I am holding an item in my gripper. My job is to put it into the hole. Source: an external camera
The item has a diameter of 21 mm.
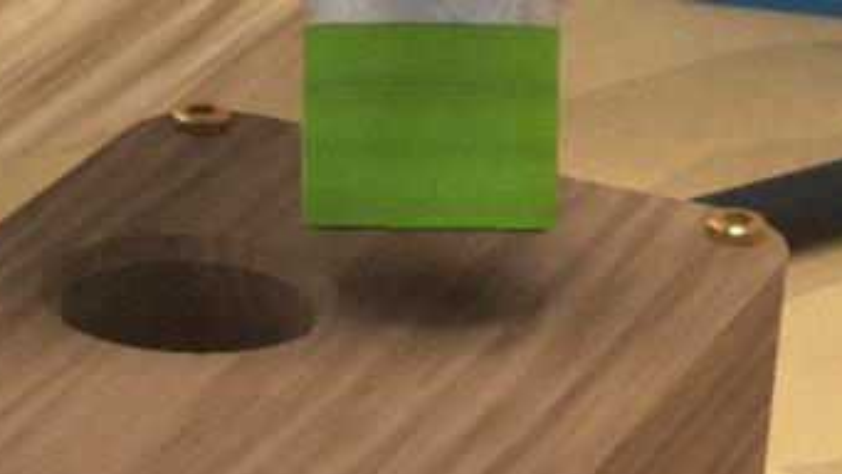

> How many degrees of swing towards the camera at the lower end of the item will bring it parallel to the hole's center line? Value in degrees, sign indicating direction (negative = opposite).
-22

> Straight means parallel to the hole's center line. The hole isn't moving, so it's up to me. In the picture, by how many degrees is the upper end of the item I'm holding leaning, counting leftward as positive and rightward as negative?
2°

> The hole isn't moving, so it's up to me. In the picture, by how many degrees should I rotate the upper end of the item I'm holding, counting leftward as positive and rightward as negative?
-2°

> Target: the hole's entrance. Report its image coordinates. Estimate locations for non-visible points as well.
[188, 292]

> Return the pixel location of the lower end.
[428, 229]

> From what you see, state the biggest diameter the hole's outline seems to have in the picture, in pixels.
260 px

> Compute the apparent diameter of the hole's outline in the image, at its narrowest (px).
102 px

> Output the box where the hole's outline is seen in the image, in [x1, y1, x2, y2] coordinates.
[58, 242, 318, 344]

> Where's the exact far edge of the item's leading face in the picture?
[427, 229]

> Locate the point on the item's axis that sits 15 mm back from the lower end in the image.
[431, 44]

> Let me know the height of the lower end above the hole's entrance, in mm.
6.4 mm

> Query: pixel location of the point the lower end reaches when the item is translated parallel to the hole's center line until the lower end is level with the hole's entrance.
[424, 301]

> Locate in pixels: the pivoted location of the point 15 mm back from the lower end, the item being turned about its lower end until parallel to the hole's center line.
[440, 56]
